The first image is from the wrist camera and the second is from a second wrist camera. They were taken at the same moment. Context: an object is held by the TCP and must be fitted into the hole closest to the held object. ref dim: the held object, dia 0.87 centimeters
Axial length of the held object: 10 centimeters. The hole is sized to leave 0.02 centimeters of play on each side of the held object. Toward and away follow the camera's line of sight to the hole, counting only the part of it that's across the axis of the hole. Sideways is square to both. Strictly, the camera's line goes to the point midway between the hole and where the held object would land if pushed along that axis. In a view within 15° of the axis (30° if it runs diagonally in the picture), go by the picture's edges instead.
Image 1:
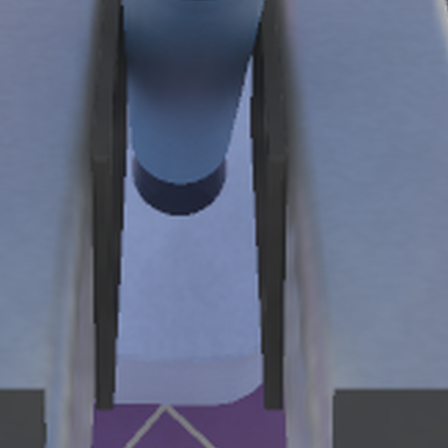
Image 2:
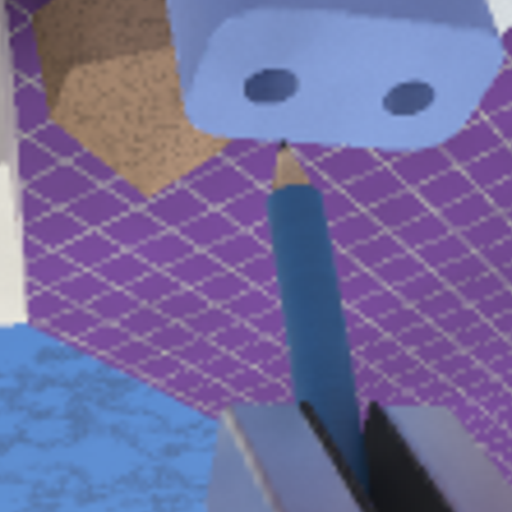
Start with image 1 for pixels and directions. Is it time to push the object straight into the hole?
Yes. It's lined up and straight, so guide it straight in.
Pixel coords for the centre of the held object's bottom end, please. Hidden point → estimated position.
(178, 150)
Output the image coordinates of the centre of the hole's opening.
(179, 168)
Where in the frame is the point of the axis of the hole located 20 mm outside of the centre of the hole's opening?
(178, 131)
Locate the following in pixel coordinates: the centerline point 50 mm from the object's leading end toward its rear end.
(187, 53)
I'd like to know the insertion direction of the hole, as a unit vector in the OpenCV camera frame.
[0.00, 0.27, 0.96]
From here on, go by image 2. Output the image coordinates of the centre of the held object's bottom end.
(282, 140)
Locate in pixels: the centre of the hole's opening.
(271, 86)
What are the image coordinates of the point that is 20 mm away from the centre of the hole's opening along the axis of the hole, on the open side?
(292, 193)
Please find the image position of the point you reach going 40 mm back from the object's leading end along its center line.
(322, 376)
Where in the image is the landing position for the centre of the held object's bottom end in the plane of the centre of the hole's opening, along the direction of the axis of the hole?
(271, 86)
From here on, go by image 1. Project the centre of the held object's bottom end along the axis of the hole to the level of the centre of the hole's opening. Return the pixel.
(179, 169)
